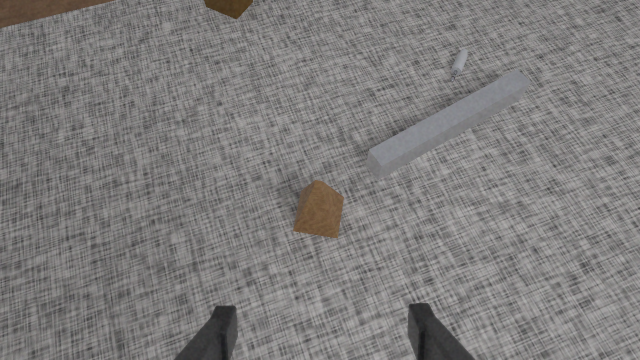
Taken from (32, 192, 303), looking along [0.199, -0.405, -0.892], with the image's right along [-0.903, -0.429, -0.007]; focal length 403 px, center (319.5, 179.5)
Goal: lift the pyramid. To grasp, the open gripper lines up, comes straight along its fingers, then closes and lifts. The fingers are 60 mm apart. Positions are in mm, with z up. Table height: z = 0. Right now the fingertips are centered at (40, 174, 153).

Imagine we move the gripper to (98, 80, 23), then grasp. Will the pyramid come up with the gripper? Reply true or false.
true
